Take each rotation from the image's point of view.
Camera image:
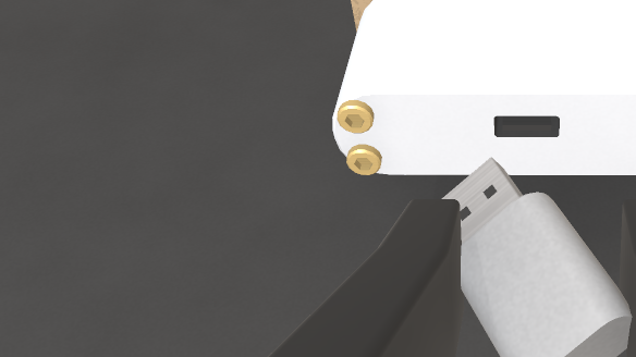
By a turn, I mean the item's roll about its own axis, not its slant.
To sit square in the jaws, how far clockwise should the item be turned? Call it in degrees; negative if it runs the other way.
30.2
